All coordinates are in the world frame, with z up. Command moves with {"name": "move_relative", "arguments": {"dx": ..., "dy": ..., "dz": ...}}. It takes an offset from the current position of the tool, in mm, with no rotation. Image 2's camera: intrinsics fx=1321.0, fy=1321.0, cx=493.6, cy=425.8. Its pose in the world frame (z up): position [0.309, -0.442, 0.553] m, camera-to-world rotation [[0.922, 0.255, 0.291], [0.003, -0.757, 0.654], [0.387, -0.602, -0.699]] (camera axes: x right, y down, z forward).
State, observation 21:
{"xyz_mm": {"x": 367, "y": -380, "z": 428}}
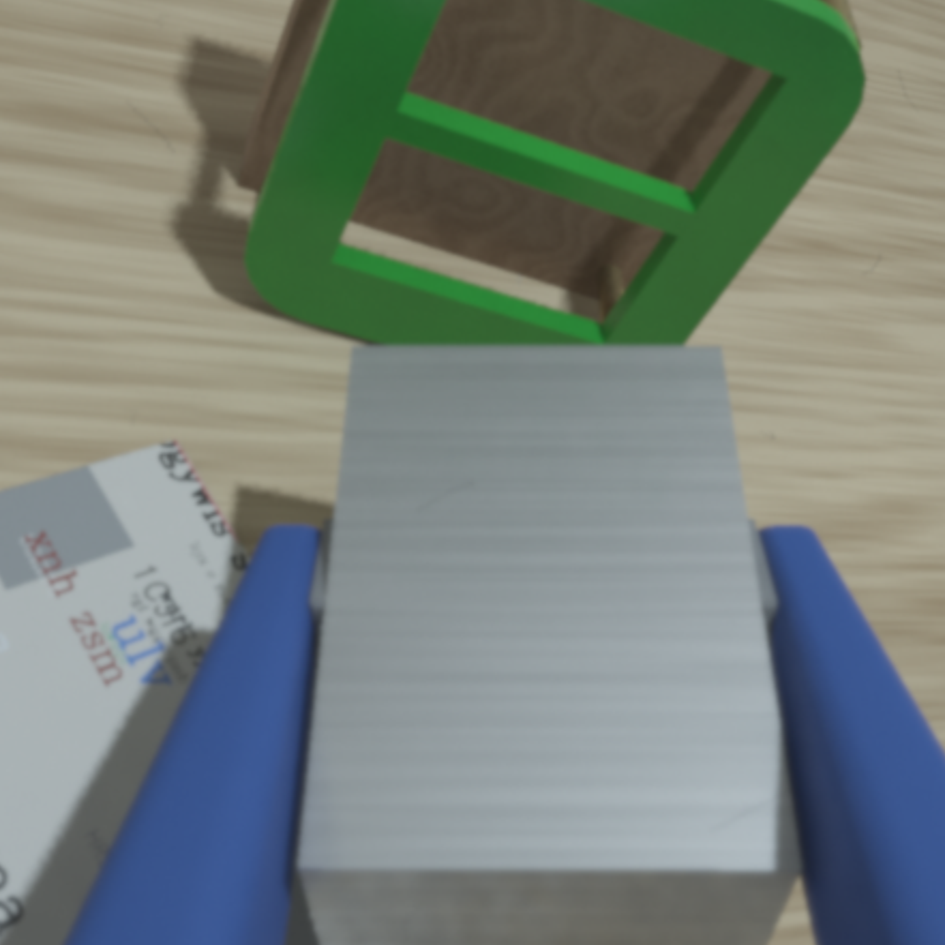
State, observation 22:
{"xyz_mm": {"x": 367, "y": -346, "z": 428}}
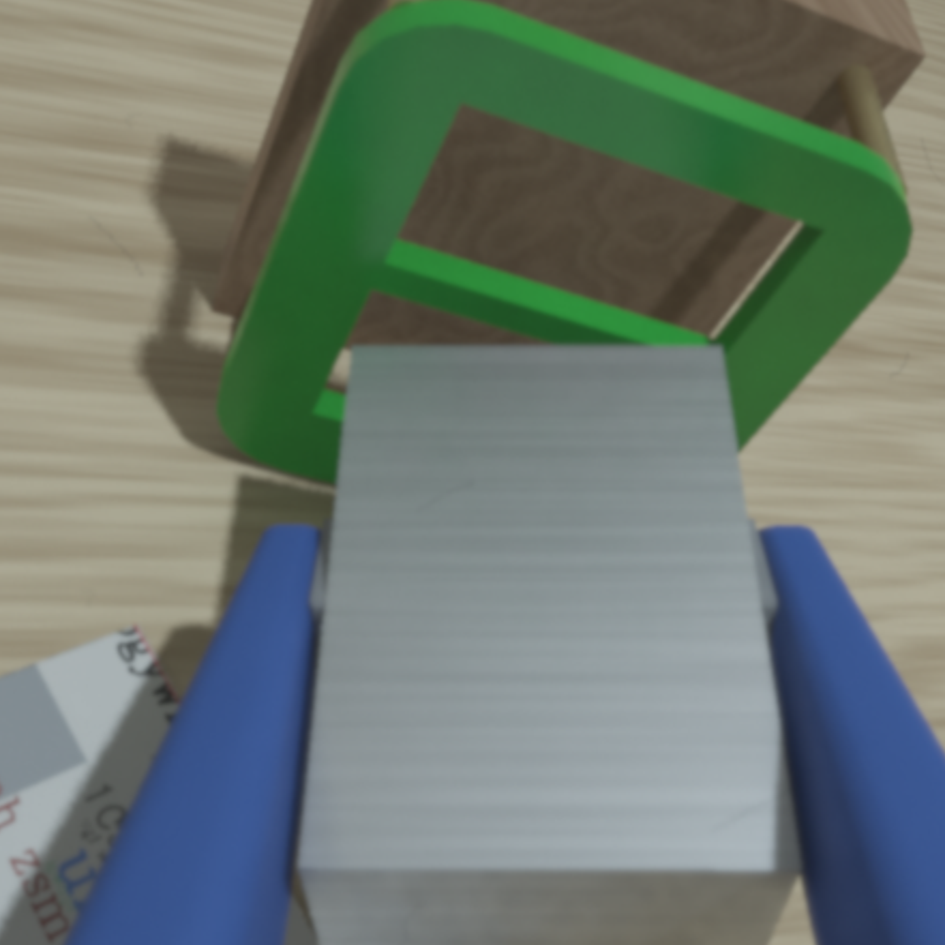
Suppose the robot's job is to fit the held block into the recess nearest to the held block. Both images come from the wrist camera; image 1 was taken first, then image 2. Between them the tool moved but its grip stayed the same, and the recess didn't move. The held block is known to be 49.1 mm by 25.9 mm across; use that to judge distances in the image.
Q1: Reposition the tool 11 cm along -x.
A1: {"name": "move_relative", "arguments": {"dx": -110, "dy": 0, "dz": 0}}
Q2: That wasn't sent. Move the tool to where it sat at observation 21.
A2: {"name": "move_relative", "arguments": {"dx": 0, "dy": -34, "dz": 0}}
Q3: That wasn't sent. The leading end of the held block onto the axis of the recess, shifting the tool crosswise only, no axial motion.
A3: {"name": "move_relative", "arguments": {"dx": -1, "dy": 0, "dz": -9}}
